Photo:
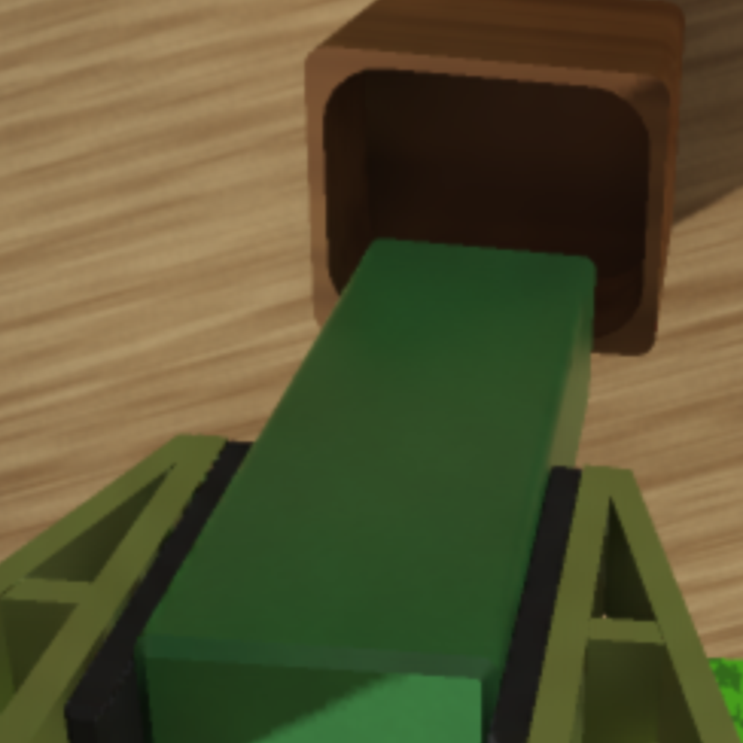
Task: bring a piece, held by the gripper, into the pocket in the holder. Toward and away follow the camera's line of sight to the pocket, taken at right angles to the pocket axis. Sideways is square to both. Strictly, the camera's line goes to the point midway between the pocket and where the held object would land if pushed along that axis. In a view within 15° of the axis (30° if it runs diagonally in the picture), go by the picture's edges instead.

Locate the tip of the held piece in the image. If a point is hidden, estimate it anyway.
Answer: [483, 320]
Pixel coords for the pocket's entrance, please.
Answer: [487, 208]
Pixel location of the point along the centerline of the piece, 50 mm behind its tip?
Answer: [354, 667]
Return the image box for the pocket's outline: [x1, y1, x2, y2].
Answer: [320, 62, 653, 342]
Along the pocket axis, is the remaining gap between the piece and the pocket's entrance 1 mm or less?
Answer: Yes
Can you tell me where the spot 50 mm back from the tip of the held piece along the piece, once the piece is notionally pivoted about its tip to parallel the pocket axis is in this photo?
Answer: [353, 627]
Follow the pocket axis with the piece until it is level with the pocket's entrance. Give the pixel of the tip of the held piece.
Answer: [484, 318]
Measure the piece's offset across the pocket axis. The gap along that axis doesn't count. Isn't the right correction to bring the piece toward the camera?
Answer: Yes
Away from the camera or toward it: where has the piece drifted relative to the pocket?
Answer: Away from it
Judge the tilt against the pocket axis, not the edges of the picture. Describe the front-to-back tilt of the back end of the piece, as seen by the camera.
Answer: Leaning away from the camera
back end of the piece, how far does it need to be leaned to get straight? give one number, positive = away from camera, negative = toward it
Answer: -3.0°
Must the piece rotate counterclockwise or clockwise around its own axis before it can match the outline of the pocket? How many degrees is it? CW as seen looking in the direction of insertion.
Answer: Counterclockwise, 0.7°
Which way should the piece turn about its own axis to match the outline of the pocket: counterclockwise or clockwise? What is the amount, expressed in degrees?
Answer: Counterclockwise, 0.7°
